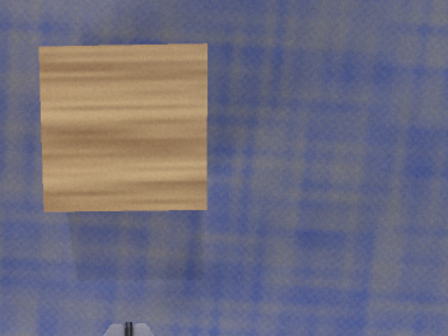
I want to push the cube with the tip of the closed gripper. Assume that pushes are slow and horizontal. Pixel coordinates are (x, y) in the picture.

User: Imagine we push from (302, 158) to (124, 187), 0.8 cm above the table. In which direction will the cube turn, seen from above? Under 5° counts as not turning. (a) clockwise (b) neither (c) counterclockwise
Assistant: a
